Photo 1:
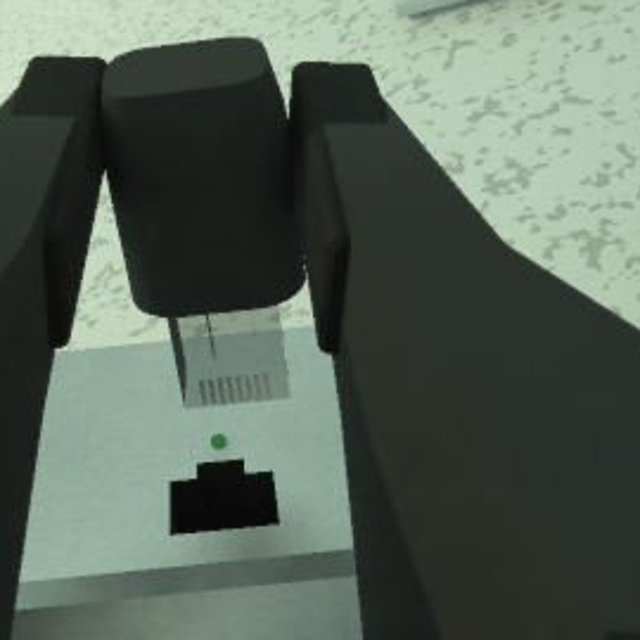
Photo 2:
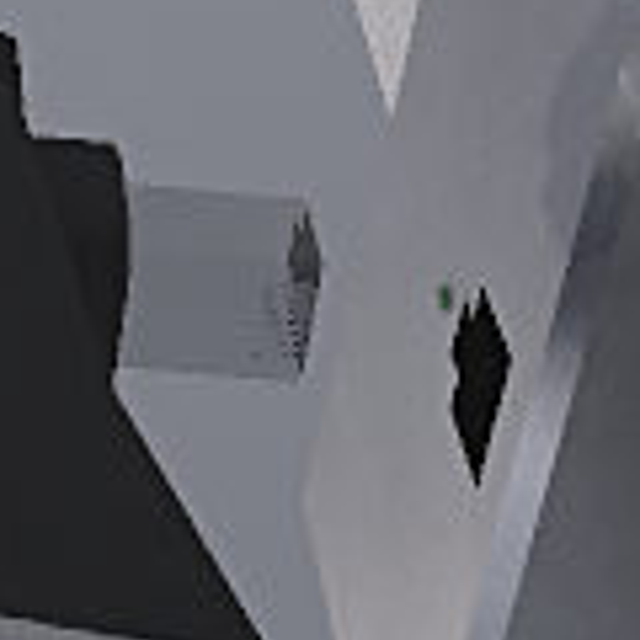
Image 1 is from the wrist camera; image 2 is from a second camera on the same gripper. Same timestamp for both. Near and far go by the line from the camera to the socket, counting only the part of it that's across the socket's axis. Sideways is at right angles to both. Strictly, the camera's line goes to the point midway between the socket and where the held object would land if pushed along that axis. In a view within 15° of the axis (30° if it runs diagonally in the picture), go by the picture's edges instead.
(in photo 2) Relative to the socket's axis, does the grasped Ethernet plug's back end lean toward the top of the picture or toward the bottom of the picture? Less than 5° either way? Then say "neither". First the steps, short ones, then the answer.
Tip at (304, 290)
10 mm back along its center line: (176, 279)
If it were straight, that would be at (177, 274)
The difference has a component of 4.3 px toward the bottom of the picture
At about 14.25 px/mm, that's 4.3 / 14.25 = 0.3 mm
Its back end leans asin(0.3 / 10) = 2° that way, so its tip points toward the top of the picture
Answer: neither
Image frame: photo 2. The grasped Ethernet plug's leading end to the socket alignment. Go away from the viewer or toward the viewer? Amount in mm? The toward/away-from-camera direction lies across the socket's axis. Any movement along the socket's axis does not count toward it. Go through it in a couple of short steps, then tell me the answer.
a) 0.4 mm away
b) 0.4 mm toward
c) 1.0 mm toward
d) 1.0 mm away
Photo 2: tip at (304, 290), socket at (479, 385)
Photo 1: tip at (236, 383), socket at (222, 502)
Let g be the gap along the axis, d the offset away from photo 2's camera, and s the offset downward in photo 2
s ≈ -5.1 mm
In photo 2 it looks 12.7 mm out along the axis: 0.94 g + 0.34 d + 0.01 s = 12.7
In photo 1 it looks 3.3 mm across the axis (right is positive): -0.64 d - 0.77 s = 3.3
Solving: g = 13.2 mm, d = 1.0 mm
Answer: c
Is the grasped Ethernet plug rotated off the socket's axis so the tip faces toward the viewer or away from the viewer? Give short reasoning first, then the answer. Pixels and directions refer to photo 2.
If it were straight, the grasped Ethernet plug would be seen about 75° from end-on
It's seen about 76° from end-on
Its back end leans 76 - 75 = 1° away from the viewer, so its tip points toward the viewer
Answer: Toward
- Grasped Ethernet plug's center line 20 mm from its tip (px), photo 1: (212, 234)
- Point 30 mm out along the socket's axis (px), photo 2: (90, 338)
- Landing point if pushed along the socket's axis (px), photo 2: (472, 310)
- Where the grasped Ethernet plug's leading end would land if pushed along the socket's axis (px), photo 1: (246, 469)
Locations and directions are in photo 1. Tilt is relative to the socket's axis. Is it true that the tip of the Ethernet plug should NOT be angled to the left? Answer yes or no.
no
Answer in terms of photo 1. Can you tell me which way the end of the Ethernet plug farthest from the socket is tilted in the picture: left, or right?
Left
